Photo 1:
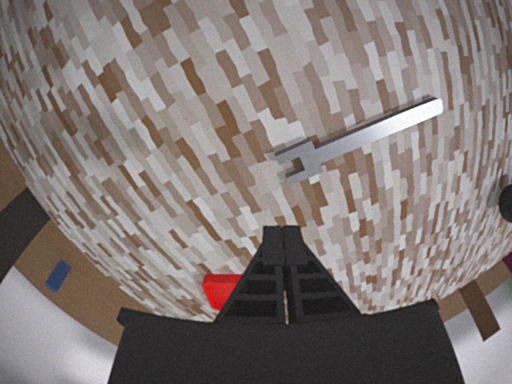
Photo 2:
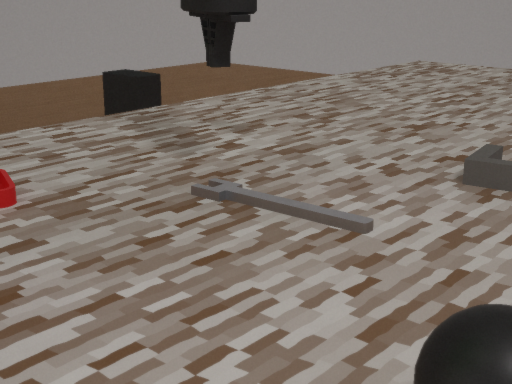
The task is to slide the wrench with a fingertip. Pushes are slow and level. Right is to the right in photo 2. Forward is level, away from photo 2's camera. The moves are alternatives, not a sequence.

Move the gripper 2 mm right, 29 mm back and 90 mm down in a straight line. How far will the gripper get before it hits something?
All the way

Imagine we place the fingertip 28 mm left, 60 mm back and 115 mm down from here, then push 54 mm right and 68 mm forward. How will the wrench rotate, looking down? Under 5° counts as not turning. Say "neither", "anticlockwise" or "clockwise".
clockwise
